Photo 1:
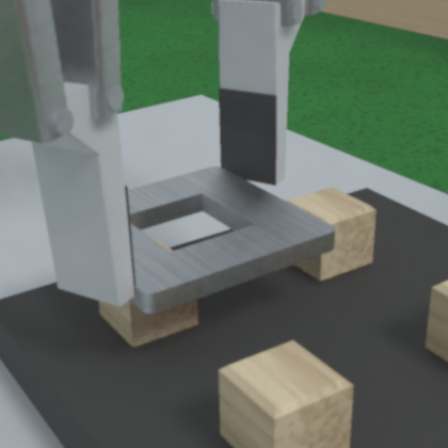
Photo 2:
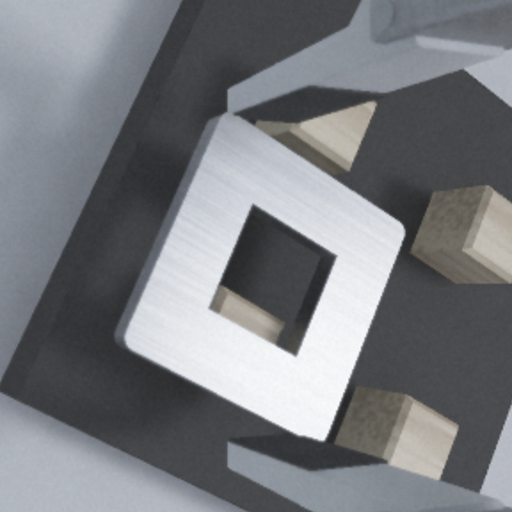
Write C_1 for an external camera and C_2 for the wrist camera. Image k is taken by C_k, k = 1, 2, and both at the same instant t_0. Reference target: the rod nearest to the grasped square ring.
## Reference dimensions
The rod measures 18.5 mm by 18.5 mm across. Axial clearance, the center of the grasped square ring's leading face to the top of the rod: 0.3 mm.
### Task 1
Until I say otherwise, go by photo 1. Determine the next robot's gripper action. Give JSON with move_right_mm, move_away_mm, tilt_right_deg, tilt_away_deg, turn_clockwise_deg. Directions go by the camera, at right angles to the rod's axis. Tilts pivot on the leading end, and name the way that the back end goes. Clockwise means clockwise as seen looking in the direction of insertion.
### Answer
{"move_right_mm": -11.3, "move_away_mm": -8.4, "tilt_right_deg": 0, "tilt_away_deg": 0, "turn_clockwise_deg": 1}
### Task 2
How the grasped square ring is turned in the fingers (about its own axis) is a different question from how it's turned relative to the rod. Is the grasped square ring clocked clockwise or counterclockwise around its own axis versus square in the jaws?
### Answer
Clockwise
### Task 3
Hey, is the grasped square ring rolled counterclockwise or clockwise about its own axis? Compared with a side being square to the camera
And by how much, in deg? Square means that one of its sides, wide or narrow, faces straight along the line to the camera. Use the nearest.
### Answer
31° counterclockwise
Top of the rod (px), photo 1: (144, 258)
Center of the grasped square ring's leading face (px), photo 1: (188, 239)
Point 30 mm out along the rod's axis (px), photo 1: (135, 142)
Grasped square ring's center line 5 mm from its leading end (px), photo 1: (187, 221)
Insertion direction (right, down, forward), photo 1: [0.04, 0.88, 0.47]
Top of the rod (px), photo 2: (241, 343)
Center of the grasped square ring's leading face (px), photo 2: (259, 281)
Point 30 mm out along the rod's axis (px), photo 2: (339, 356)
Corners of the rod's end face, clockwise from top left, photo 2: (227, 294), (282, 326), (255, 391), (198, 360)
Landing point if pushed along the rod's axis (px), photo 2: (258, 281)
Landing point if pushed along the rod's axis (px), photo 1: (188, 240)
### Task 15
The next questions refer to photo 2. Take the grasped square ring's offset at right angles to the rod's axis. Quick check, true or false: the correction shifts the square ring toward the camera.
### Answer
True
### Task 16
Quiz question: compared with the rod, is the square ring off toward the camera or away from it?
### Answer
Away from it
